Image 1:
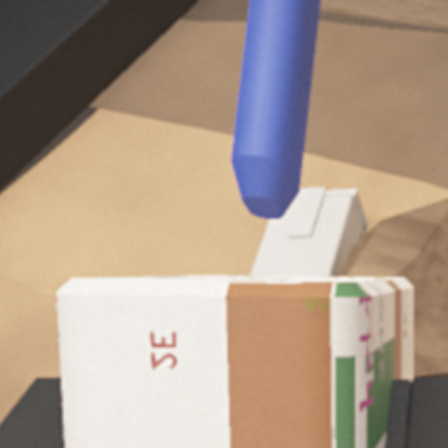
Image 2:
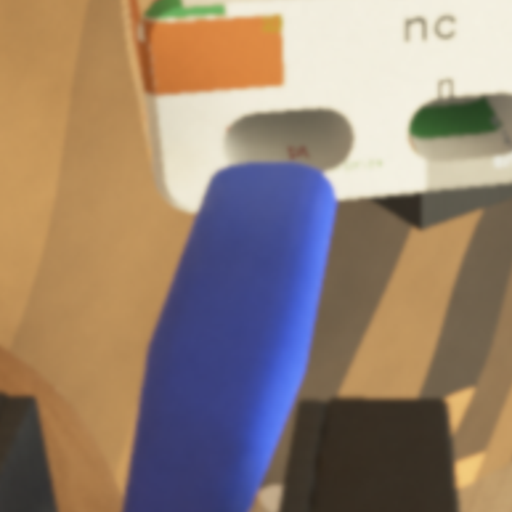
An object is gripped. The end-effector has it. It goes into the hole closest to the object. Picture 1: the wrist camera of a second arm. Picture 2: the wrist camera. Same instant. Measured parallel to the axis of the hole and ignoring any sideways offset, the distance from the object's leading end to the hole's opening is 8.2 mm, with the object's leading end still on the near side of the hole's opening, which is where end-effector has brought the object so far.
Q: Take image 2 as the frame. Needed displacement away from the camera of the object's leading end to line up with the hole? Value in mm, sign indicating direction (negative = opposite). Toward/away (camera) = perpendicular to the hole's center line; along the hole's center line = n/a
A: 1

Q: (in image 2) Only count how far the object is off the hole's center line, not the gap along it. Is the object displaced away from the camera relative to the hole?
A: No

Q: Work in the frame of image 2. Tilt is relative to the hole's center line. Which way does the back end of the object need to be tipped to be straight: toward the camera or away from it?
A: The back end needs to be tipped away from the camera.

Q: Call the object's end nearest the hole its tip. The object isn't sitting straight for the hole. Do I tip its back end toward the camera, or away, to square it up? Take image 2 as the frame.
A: Away

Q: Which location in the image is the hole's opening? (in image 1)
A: [258, 276]

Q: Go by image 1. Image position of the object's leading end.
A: [262, 208]

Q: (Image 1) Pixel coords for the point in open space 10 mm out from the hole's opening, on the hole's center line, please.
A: [256, 191]

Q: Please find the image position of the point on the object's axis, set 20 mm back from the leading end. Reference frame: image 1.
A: [280, 52]

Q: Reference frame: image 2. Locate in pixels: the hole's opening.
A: [289, 143]

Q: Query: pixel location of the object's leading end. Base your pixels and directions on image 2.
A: [275, 179]

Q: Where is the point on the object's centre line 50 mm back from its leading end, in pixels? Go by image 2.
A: [205, 436]

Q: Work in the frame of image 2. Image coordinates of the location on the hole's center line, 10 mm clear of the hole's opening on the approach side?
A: [304, 185]

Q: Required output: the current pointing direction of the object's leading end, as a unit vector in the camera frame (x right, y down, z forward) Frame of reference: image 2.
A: [0.00, -0.59, 0.81]

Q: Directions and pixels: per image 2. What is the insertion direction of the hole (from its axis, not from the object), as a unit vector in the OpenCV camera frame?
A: [-0.26, -0.63, 0.73]

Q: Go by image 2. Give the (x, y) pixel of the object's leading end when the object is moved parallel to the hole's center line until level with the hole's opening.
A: [264, 145]

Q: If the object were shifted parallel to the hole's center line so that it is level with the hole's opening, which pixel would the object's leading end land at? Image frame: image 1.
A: [264, 276]

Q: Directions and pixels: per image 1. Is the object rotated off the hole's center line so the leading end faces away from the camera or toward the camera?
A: Toward
